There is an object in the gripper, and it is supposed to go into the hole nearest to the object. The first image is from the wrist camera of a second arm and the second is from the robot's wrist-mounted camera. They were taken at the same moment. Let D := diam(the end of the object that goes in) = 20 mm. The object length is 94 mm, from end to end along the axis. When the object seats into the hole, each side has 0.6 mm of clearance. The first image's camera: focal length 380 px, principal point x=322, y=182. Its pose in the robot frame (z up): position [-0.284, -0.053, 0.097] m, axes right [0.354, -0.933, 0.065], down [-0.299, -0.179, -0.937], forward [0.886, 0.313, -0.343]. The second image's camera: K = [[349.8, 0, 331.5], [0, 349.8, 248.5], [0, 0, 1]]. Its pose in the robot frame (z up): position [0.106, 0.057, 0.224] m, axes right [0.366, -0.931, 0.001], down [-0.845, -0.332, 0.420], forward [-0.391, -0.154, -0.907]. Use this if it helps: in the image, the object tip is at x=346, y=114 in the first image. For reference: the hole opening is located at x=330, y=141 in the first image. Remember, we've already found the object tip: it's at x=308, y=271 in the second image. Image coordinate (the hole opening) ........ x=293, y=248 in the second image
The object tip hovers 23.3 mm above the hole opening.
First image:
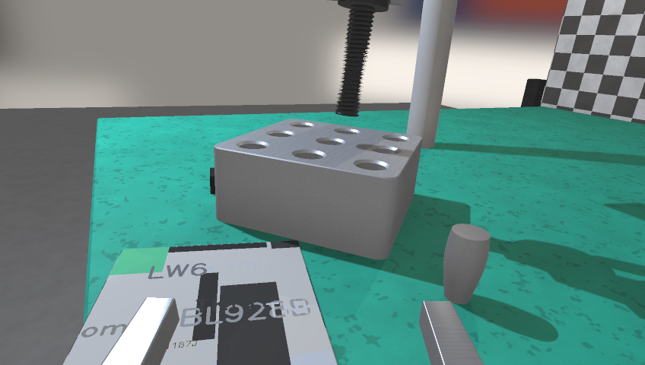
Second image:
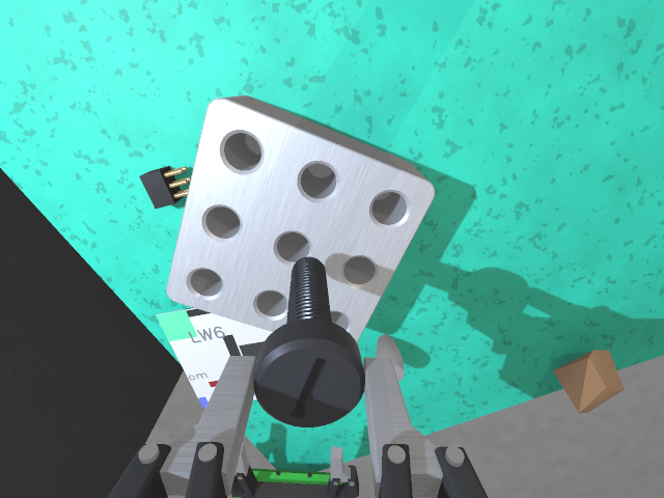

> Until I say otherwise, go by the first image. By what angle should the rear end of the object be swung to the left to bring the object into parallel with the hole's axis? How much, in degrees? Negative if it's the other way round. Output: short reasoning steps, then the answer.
Leading end at x=346, y=114
50 mm back along its center line: x=356, y=49
If it were straight, that would be at x=352, y=49
The difference has a component of 4.1 px to the right
At about 1.31 px/mm, that's 4.1 / 1.31 = 3.1 mm
Its rear end leans asin(3.1 / 50) = 4° that way, so its leading end points to the left
So: 4

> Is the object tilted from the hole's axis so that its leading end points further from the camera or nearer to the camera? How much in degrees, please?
Nearer, 4°

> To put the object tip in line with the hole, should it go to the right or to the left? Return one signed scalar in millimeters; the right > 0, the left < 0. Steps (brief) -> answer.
Leading end at x=346, y=114, hole at x=330, y=141
Gap along the axis ≈ 23.3 mm
Pushed straight in, it lands at x=344, y=143
Its miss has a component of 13.8 px to the right
Scale that way ≈ 1.21 px/mm
Offset = 13.8 / 1.21 = 11.4 mm
So: -11.4

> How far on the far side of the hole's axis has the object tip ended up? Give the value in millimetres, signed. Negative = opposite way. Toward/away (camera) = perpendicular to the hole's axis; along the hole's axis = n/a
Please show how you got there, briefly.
The first image: leading end at x=346, y=114, hole at x=330, y=141
The second image: leading end at x=308, y=271, hole at x=293, y=248
Let g be the gap along the axis, d the offset away from the first image's camera, and s the offset to the right in the first image
s ≈ 11.4 mm
In the first image it looks 21.9 mm out along the axis: 0.97 g + 0.24 d = 21.9
In the second image it looks 10.8 mm out along the axis: 0.43 g - 0.89 d - 0.17 s = 10.8
Solving: g = 23.3 mm, d = -3.0 mm
So: -3.0

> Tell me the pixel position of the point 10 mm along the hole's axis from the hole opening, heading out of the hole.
x=331, y=129

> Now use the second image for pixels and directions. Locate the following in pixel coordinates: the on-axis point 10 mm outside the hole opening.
x=291, y=255

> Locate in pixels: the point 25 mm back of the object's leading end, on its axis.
x=308, y=291

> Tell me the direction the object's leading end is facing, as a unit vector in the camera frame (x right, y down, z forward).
[-0.07, -0.36, 0.93]

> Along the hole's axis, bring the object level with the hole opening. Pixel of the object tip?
x=310, y=254
